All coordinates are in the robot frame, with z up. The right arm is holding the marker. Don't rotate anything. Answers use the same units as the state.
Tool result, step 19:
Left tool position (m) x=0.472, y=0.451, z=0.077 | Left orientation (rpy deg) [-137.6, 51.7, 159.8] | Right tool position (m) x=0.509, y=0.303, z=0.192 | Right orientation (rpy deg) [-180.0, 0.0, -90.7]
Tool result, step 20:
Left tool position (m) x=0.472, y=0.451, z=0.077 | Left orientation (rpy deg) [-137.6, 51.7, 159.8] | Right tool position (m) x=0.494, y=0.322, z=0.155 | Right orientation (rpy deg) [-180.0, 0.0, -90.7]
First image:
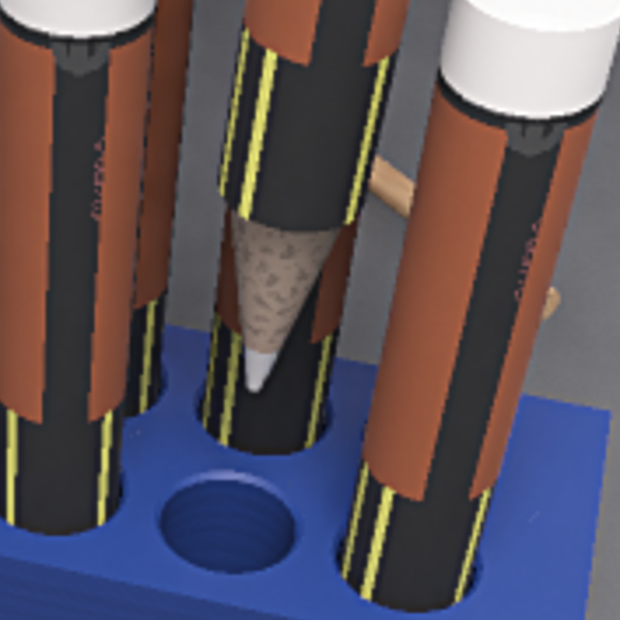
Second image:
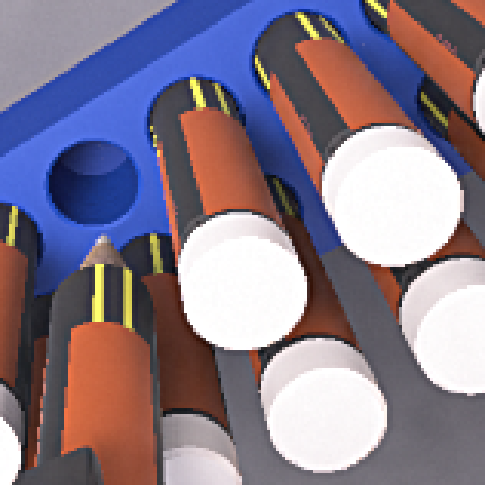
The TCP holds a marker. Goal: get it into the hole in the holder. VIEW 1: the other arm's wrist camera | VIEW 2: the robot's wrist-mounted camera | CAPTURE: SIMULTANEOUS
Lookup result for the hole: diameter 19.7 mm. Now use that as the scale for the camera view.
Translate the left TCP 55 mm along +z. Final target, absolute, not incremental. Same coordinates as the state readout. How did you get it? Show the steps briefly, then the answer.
Now at x=0.472, y=0.451, z=0.077
Move by x=0.000, y=0.000, z=0.055
x: 0.472 + 0.000 = 0.472
y: 0.451 + 0.000 = 0.451
z: 0.077 + 0.055 = 0.132
So: x=0.472, y=0.451, z=0.132
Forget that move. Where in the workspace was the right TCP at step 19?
x=0.509, y=0.303, z=0.192
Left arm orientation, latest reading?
[-137.6, 51.7, 159.8]
